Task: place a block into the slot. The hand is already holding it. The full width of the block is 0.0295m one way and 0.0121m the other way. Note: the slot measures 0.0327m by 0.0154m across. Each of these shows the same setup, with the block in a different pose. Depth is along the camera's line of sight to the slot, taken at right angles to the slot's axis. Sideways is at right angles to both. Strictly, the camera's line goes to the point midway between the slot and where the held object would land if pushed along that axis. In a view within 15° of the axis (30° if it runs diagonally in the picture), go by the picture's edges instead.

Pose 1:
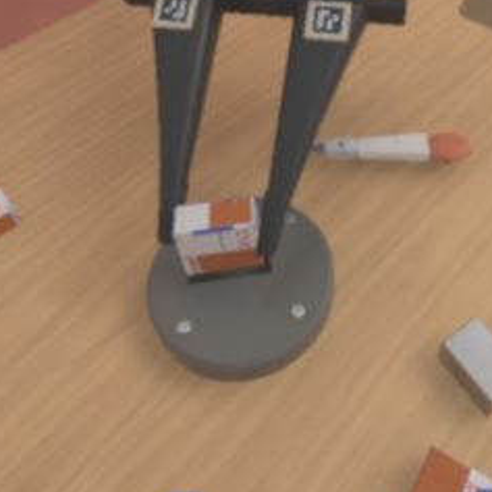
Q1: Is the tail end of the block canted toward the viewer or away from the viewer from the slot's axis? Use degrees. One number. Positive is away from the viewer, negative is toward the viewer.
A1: 0
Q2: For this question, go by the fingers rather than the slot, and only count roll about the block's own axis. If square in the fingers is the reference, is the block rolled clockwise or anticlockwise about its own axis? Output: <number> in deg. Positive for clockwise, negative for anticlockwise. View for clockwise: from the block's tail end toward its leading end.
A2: -16
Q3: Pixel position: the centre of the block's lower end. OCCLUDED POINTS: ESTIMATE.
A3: (226, 256)
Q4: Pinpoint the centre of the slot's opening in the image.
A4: (229, 261)
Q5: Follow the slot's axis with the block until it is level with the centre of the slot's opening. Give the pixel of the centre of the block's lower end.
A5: (227, 260)
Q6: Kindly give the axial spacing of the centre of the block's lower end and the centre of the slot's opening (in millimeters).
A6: 3 mm

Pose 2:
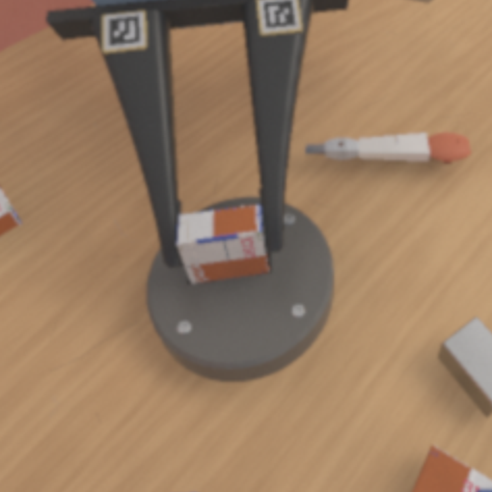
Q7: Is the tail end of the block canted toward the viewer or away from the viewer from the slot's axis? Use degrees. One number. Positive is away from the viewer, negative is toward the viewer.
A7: 0
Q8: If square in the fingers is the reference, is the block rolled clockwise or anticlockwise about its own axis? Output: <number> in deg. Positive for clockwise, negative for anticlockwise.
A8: 1
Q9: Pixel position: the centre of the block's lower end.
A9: (230, 264)
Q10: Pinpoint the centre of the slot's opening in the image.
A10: (229, 261)
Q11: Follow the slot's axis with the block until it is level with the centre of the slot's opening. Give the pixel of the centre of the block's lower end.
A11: (231, 268)
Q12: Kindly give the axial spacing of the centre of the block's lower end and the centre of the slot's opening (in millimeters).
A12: 3 mm
